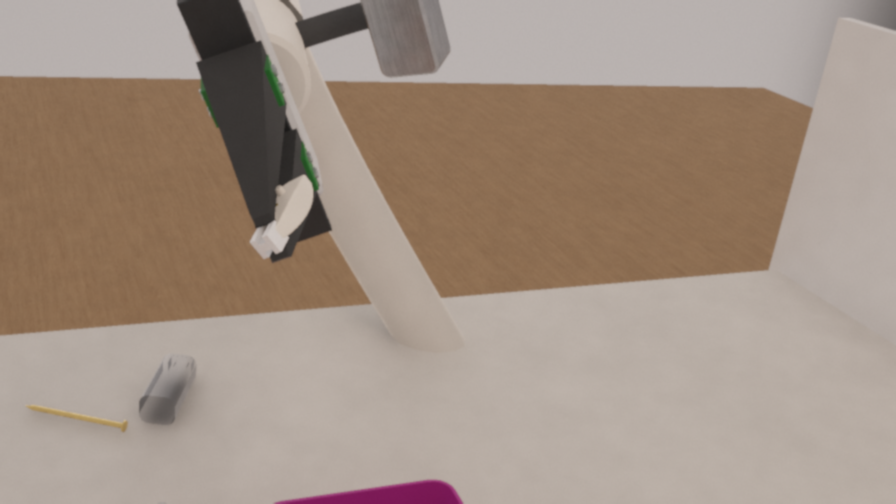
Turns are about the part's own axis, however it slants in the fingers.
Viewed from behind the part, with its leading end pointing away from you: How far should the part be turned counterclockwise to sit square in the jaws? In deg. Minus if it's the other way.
17
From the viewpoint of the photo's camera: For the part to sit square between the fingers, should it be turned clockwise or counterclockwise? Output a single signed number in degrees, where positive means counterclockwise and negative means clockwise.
-17
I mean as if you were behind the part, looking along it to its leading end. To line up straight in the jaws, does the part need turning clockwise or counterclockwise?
counterclockwise
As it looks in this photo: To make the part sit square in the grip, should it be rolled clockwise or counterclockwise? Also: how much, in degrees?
clockwise, 17 deg
